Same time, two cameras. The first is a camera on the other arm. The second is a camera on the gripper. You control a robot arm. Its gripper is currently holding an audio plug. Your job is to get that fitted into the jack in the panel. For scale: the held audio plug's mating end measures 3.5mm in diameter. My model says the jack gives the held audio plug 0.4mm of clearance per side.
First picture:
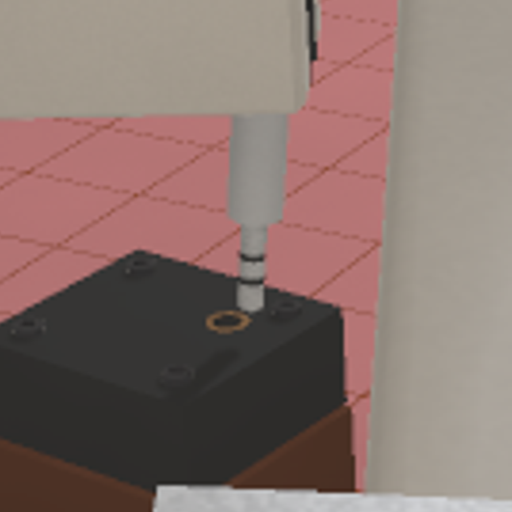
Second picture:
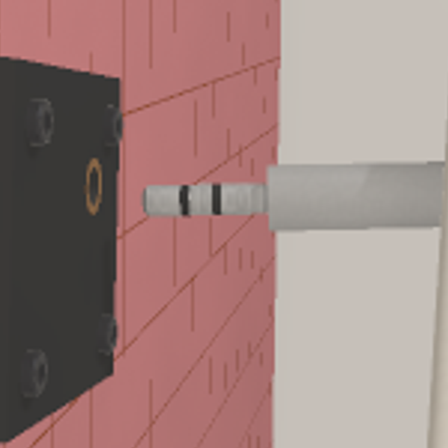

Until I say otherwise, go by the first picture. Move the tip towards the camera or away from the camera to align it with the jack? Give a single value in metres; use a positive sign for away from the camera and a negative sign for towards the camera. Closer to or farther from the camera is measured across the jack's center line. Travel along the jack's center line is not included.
0.005

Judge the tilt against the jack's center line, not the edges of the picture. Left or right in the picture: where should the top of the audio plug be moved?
Left

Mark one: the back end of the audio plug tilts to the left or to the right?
right

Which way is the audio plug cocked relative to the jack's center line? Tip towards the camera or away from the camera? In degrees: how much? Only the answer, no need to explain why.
1° away

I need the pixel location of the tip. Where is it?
x=249, y=308

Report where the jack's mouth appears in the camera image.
x=227, y=321

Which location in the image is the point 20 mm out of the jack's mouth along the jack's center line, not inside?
x=217, y=189

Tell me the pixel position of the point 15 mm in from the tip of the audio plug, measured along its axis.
x=255, y=207

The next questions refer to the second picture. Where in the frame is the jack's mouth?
x=93, y=186

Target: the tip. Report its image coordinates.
x=143, y=201

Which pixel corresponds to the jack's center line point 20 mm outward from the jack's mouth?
x=277, y=194

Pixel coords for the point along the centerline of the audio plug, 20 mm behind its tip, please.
x=322, y=197

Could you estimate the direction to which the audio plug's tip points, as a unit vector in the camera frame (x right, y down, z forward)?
[-1.00, 0.02, -0.08]

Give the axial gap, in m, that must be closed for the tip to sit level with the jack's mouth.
0.004 m

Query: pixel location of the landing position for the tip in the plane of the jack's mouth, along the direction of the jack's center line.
x=106, y=199

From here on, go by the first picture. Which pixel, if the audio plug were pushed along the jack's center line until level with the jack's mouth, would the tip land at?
x=251, y=335

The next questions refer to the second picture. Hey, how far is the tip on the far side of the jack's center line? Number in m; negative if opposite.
0.006

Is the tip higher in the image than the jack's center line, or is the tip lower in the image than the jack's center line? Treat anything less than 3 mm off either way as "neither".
neither

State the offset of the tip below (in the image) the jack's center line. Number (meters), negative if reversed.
0.001
